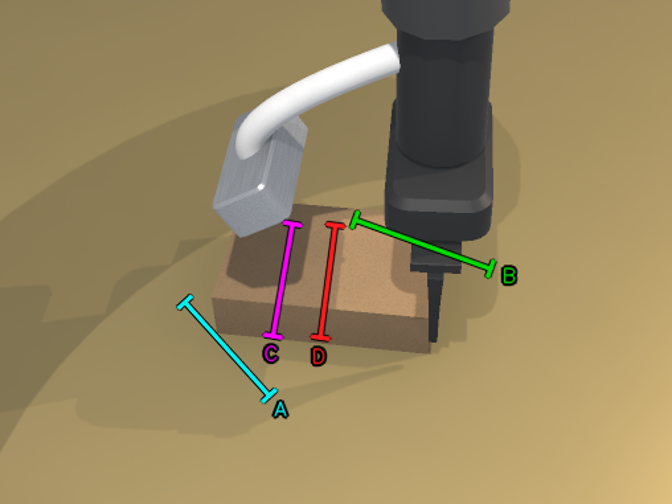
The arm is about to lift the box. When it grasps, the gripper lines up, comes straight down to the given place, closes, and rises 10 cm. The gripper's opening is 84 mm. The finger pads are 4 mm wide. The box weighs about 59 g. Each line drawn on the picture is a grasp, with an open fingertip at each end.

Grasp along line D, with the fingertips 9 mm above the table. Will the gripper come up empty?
No.
